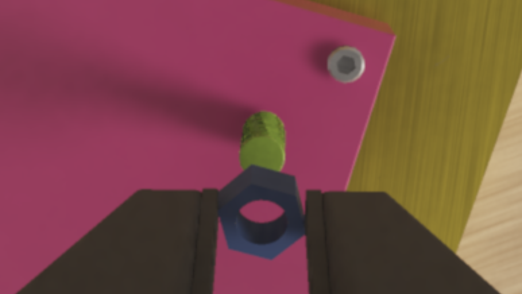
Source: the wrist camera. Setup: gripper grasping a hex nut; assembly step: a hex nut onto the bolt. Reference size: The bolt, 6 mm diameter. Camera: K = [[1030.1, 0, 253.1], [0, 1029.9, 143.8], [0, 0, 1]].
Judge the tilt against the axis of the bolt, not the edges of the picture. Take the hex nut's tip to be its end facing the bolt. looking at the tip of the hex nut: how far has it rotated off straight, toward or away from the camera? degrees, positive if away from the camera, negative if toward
-13°

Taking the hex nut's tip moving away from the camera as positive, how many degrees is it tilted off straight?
-13°

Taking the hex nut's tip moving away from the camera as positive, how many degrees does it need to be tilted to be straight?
13°

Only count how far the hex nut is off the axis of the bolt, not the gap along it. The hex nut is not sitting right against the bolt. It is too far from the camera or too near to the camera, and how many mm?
Too far from the camera, by 4.4 mm.
